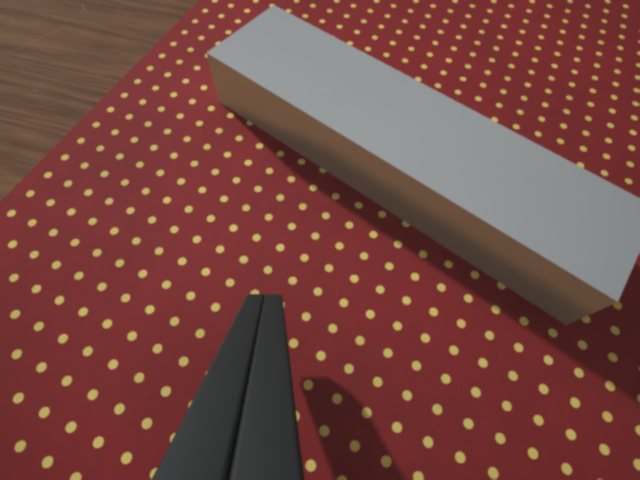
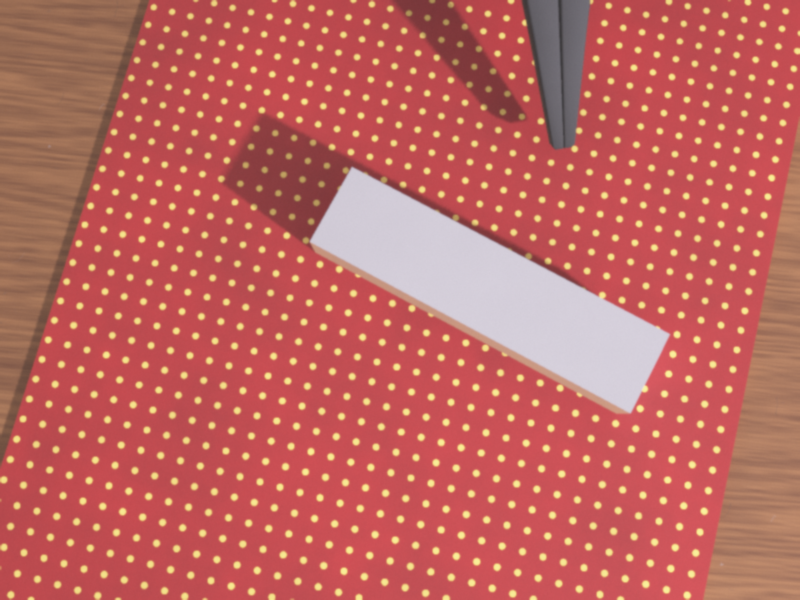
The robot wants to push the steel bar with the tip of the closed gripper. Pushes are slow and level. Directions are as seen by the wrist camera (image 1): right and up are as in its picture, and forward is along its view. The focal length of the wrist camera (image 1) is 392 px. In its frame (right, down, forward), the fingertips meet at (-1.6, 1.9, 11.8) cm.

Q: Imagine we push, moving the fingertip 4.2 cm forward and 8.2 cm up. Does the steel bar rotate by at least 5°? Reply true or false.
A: true
